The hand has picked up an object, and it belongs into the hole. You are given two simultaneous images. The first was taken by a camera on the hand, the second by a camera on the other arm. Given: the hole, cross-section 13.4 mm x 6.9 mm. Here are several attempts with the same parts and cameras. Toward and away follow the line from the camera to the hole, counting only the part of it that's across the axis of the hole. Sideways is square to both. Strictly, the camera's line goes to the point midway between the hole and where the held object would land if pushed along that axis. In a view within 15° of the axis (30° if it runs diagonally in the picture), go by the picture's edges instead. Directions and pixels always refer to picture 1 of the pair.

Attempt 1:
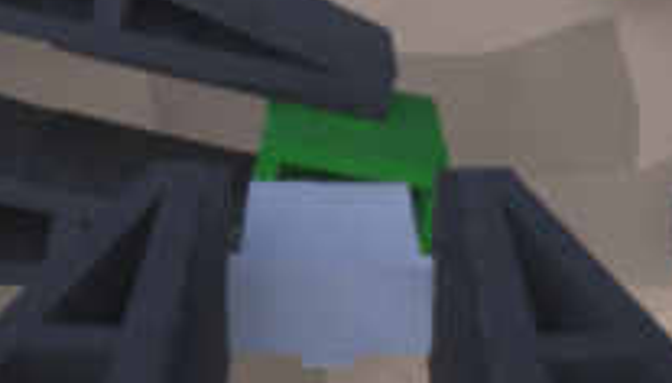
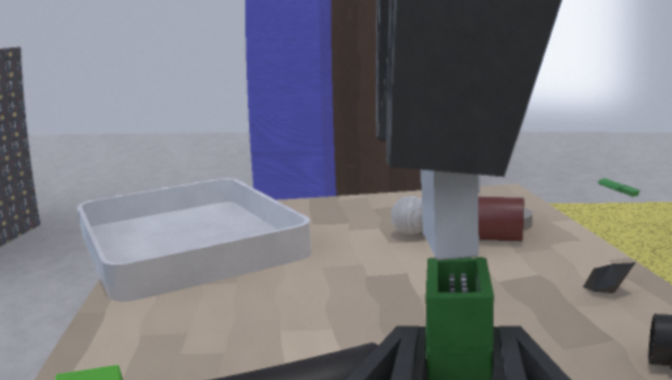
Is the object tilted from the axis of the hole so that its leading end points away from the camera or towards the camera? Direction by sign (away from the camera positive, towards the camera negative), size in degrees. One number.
1

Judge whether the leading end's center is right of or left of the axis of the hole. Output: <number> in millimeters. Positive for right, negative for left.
-1.6

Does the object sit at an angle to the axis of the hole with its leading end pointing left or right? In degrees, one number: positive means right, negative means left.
-1

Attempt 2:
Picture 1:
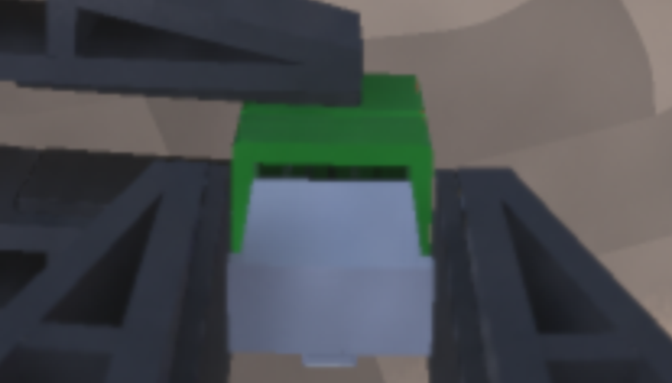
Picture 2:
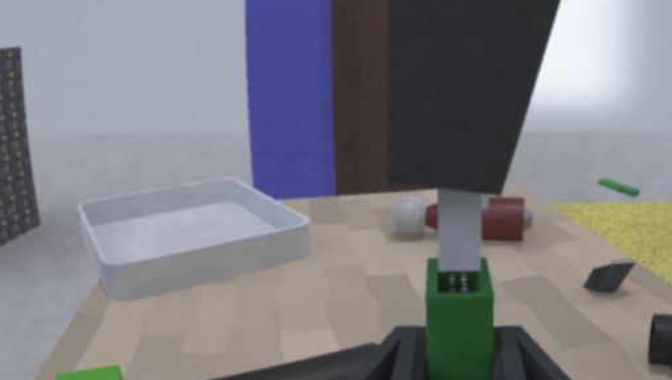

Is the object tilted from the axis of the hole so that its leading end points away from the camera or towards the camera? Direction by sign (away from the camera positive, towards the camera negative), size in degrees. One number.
0

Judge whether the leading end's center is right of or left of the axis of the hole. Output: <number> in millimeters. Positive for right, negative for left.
0.0

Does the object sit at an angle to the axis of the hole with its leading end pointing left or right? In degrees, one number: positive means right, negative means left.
0

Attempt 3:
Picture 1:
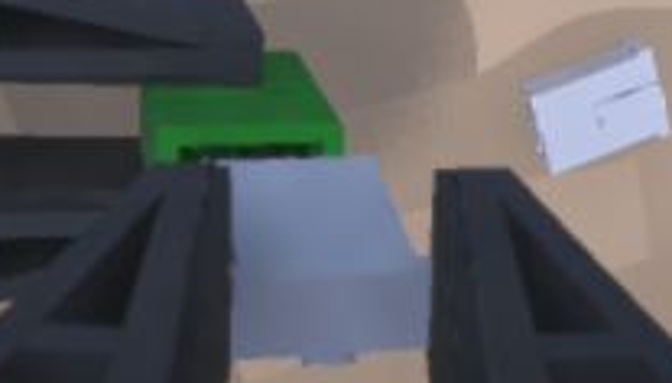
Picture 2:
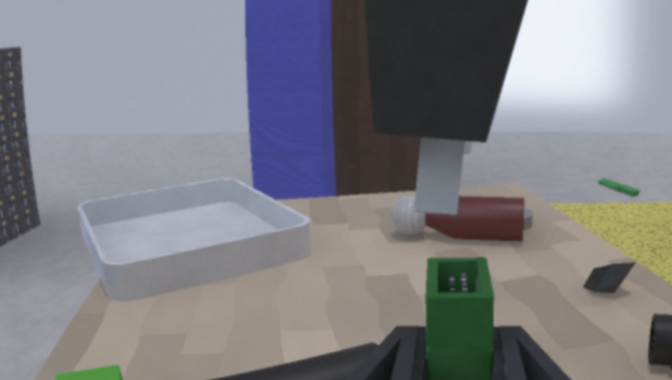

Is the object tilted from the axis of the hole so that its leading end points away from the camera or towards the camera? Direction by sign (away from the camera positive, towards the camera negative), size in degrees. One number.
-5

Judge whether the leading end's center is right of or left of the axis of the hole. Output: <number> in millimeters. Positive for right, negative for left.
2.9

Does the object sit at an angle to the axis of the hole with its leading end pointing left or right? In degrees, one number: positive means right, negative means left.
4

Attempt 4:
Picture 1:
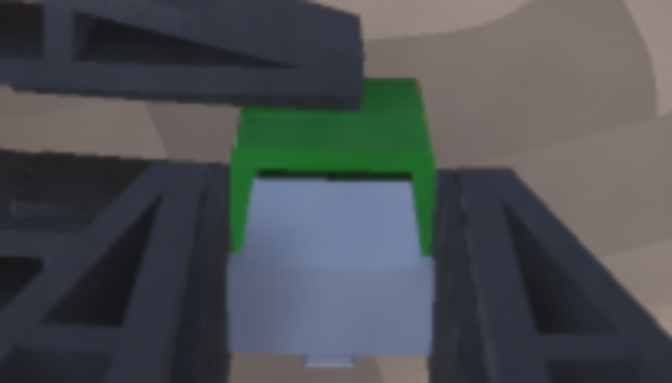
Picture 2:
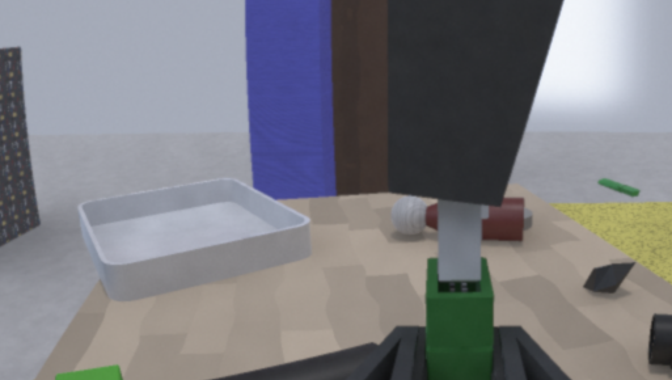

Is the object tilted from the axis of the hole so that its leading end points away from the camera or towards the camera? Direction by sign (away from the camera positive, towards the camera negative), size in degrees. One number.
0

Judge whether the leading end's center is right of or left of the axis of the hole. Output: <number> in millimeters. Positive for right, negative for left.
0.0

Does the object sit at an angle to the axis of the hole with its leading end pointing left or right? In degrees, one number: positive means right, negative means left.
0

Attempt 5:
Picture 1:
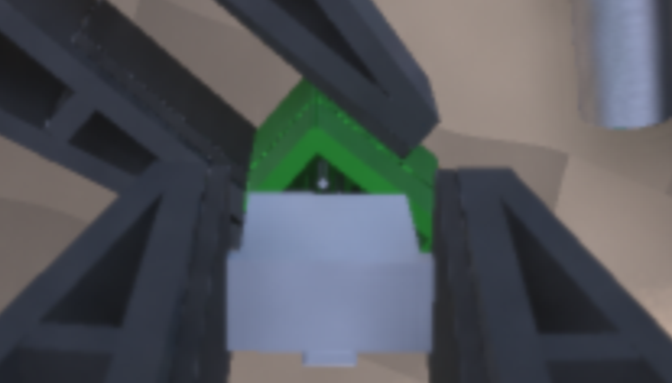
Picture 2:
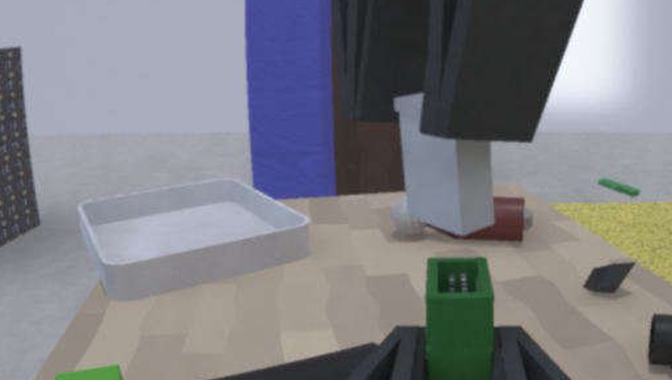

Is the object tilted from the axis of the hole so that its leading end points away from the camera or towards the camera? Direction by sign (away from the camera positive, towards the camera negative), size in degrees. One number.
4

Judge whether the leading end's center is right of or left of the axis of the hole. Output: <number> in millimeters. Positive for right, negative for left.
-2.0

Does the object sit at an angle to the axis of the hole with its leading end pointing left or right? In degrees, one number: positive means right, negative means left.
-1
